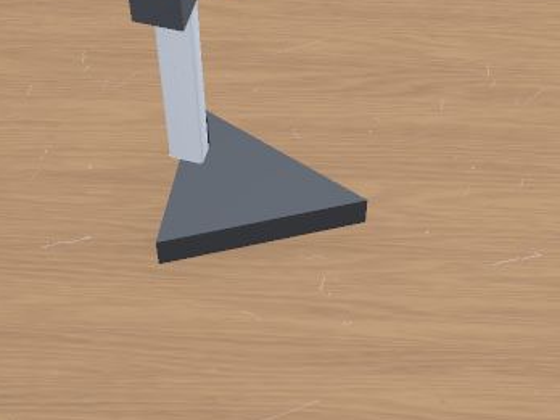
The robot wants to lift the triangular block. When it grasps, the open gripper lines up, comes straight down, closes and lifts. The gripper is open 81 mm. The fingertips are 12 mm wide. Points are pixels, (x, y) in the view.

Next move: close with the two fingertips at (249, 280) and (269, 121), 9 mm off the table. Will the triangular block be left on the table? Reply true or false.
false
